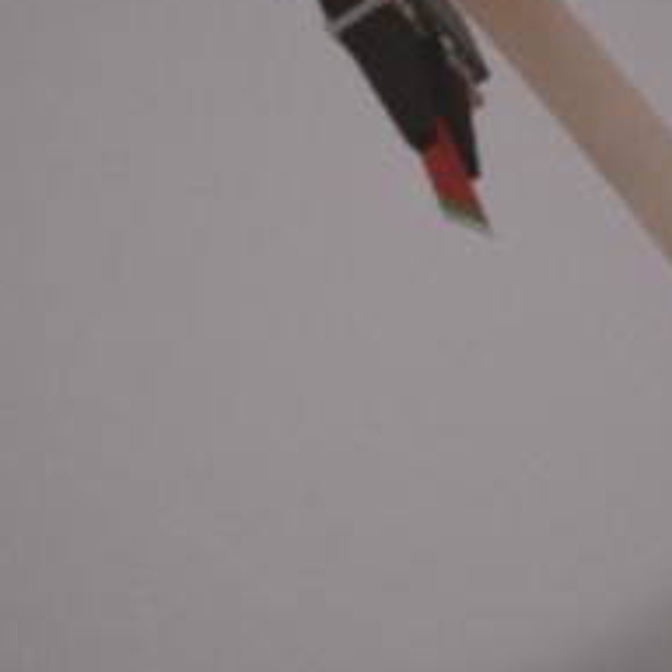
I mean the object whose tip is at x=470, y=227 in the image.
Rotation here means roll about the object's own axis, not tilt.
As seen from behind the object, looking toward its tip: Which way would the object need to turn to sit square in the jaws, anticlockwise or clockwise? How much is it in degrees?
anticlockwise, 14°
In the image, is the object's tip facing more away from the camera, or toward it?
toward
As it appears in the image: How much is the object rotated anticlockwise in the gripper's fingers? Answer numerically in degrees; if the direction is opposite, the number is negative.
14
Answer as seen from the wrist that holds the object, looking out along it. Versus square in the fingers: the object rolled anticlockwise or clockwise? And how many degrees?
clockwise, 14°
